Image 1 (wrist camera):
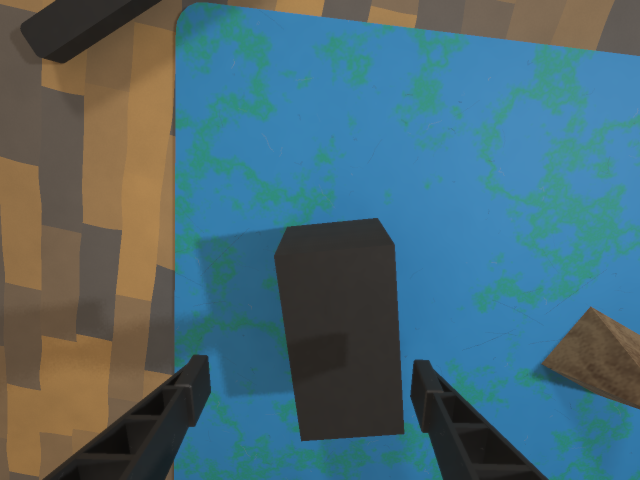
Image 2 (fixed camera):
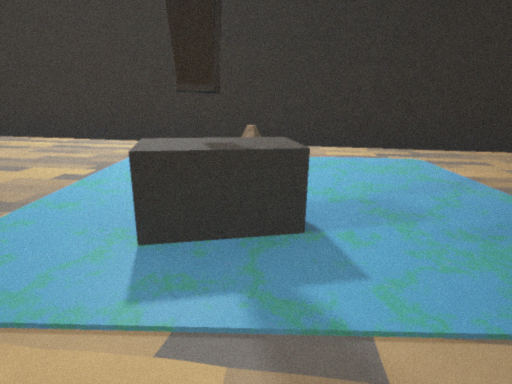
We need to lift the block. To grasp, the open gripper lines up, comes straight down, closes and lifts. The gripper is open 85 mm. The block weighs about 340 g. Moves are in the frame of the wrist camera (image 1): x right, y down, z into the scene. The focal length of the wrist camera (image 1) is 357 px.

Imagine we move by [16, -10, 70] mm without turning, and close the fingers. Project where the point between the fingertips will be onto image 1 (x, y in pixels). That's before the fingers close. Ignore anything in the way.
[338, 316]

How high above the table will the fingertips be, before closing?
22 mm

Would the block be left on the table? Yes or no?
No

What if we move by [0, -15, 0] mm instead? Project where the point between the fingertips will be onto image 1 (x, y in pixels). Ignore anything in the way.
[310, 340]

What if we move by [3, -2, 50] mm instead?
[317, 338]

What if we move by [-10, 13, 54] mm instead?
[295, 362]

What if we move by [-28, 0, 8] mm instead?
[247, 368]
